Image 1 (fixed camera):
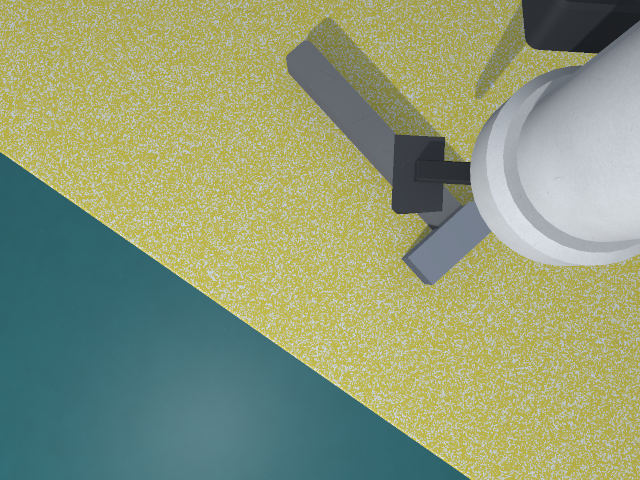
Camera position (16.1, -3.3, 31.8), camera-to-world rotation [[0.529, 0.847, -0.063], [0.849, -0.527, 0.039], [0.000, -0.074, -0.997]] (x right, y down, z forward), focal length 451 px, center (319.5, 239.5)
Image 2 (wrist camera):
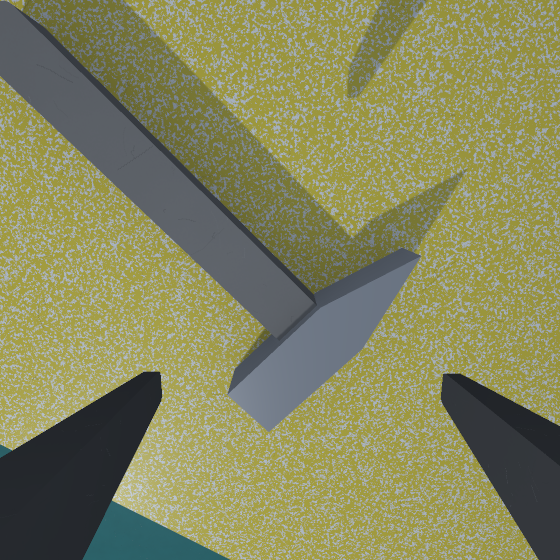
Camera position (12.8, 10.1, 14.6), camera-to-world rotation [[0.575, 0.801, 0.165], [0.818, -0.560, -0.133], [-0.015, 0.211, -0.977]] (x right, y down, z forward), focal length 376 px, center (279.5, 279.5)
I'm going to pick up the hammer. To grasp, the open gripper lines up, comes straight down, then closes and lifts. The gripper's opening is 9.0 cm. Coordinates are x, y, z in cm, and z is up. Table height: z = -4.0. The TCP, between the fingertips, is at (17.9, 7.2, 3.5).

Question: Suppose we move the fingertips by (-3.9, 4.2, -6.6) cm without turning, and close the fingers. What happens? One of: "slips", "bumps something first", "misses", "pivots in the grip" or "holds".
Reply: bumps something first

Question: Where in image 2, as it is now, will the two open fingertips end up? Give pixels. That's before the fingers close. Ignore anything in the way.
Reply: (224, 204) and (420, 204)

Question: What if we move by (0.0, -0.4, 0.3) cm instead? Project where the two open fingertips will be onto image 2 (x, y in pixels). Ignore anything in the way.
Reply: (148, 395) and (433, 397)

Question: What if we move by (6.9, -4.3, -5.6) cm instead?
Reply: (215, 476) and (391, 478)
